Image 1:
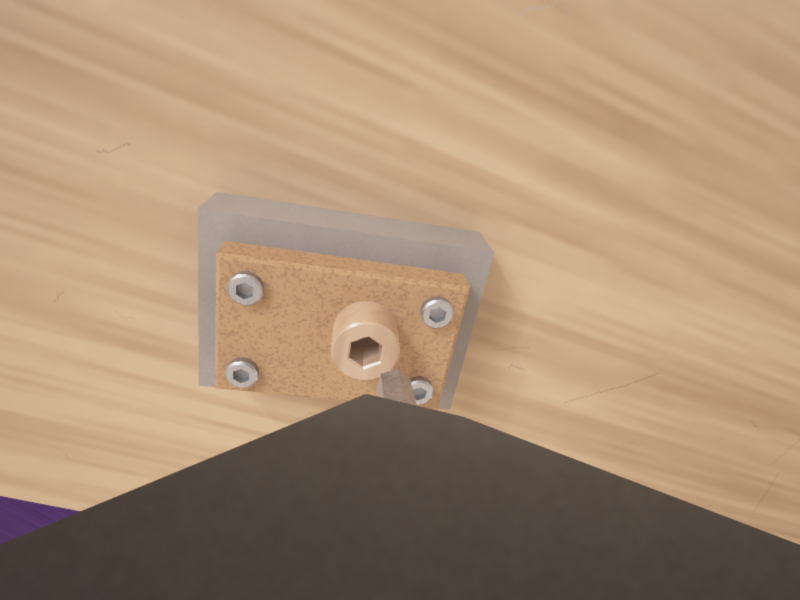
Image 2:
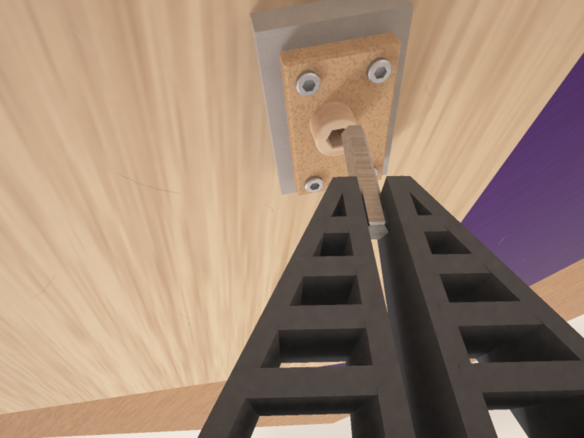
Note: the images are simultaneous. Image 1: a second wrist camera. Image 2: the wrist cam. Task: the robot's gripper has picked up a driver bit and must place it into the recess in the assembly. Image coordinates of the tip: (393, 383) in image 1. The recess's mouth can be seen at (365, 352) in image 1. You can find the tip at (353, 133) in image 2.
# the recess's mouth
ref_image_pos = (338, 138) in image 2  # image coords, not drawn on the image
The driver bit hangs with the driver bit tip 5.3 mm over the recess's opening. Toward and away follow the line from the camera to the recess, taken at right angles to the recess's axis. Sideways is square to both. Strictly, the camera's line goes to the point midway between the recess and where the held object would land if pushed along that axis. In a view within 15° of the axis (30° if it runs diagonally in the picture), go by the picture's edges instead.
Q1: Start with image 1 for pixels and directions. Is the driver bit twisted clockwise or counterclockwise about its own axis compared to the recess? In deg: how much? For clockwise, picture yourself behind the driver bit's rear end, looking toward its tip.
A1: Clockwise, 5 degrees

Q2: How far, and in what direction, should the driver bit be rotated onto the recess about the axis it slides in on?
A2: 5 degrees counterclockwise

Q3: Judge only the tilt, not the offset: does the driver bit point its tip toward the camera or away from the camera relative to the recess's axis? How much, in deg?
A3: Away, 9 degrees

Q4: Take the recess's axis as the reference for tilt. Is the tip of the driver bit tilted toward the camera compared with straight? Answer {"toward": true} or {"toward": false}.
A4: {"toward": false}

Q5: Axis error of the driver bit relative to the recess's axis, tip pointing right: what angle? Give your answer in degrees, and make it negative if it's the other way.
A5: -1

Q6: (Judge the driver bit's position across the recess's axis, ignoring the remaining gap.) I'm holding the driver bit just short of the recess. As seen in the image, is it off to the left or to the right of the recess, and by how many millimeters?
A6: To the right, 4 mm

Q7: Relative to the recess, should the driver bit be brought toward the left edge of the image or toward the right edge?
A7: It should be brought toward the left edge.

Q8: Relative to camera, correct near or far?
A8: Near

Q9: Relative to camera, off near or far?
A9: Far
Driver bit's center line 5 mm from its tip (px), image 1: (395, 398)
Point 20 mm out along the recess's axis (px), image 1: (367, 431)
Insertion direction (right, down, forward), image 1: [-0.07, -0.44, 0.89]
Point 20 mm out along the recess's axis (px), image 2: (361, 191)
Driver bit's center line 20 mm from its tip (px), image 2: (366, 192)
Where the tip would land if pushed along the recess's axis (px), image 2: (346, 121)
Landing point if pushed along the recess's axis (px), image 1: (391, 365)
